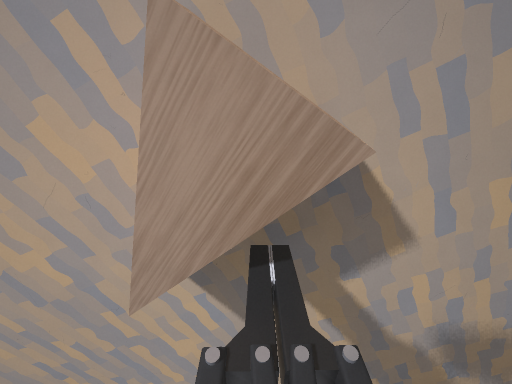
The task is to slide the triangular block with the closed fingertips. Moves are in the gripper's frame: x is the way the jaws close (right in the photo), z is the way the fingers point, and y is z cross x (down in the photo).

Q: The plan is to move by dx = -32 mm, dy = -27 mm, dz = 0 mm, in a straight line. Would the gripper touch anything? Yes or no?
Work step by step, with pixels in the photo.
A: Path of the gripper's tip: [269, 257] to [199, 212]
Height above the table: 16 mm to 16 mm
After 19 mm, a finger hits the triangular block at [209, 261].
Answer: Yes

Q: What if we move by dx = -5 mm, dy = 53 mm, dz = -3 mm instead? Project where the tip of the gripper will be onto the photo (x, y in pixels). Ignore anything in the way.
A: [256, 325]

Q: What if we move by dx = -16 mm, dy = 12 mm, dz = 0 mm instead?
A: [238, 273]
